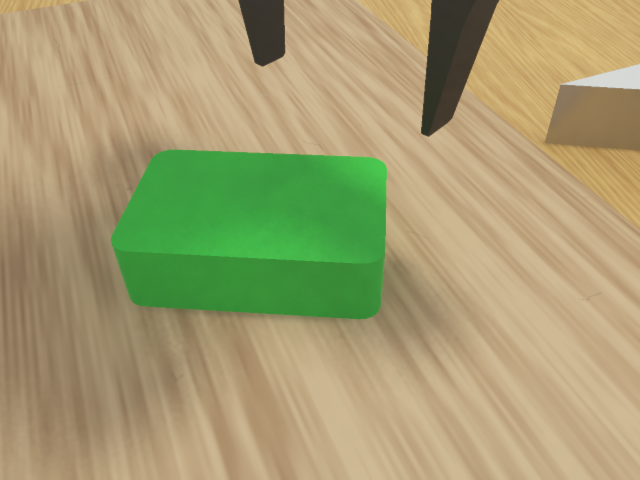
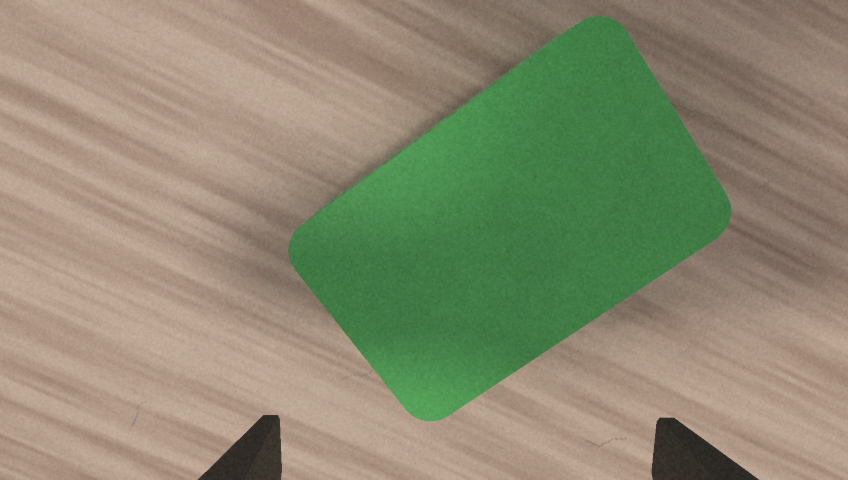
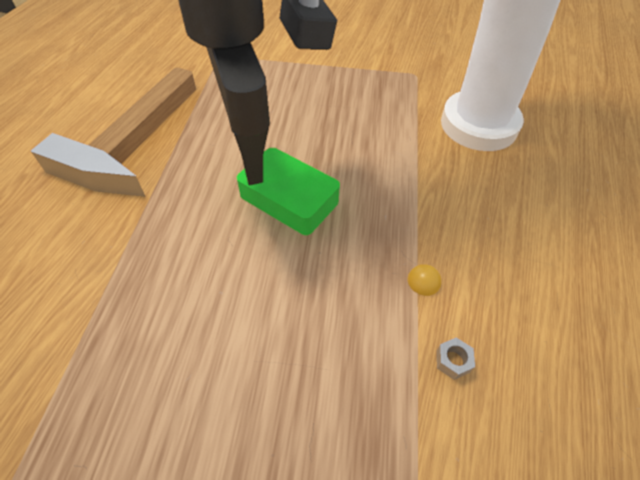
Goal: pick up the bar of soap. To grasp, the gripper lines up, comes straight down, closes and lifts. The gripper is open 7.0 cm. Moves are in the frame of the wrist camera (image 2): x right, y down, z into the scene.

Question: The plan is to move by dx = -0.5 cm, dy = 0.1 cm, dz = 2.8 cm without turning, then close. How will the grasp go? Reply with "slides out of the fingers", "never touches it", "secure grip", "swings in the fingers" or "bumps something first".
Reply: never touches it

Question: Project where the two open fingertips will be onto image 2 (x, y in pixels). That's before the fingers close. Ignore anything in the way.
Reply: (287, 405) and (583, 407)

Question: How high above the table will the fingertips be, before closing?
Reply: 3.1 cm
